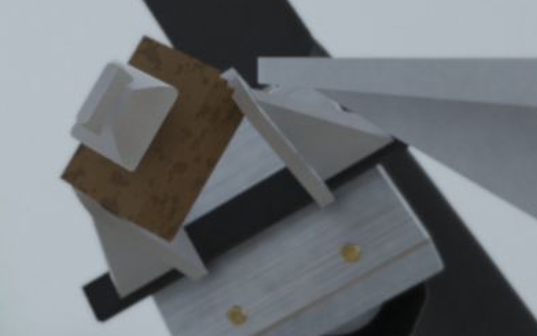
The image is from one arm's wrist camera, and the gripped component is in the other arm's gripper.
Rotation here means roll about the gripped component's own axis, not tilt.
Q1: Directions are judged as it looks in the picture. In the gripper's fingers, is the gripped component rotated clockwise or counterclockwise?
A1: Counterclockwise
